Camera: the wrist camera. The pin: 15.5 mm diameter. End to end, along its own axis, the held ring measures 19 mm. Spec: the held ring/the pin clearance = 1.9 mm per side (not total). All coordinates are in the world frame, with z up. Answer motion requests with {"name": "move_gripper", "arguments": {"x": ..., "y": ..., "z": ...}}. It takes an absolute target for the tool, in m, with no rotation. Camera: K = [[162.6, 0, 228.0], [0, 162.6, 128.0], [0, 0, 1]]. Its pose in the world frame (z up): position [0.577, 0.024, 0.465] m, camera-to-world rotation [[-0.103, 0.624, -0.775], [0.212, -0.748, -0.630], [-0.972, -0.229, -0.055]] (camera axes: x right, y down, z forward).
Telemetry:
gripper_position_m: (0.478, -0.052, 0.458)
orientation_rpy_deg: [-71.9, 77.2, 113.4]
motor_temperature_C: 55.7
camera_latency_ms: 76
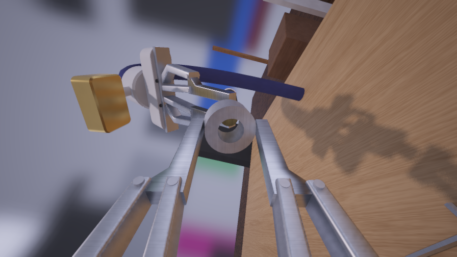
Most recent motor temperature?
55.7 C
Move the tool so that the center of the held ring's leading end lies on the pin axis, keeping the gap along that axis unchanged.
{"name": "move_gripper", "arguments": {"x": 0.477, "y": -0.050, "z": 0.457}}
